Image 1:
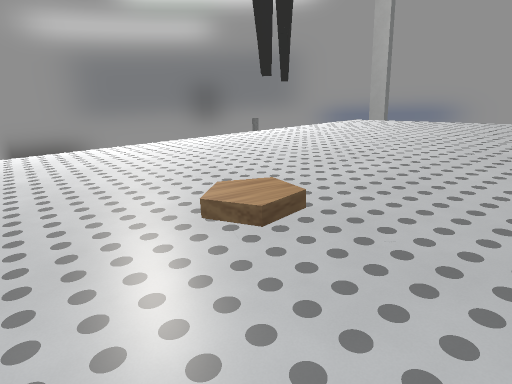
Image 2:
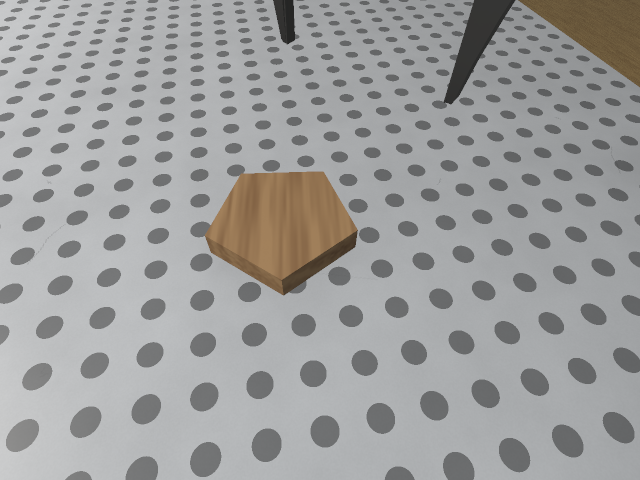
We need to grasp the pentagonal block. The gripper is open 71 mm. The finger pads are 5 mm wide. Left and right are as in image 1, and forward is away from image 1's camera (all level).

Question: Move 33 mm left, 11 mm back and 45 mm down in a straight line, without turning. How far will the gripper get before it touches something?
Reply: All the way
